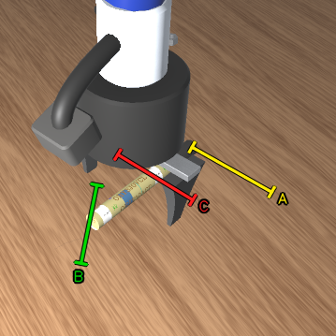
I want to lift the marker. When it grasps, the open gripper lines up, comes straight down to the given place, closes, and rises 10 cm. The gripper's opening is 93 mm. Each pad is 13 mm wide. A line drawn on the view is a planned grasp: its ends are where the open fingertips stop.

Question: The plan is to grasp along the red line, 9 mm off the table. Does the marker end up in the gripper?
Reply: Yes
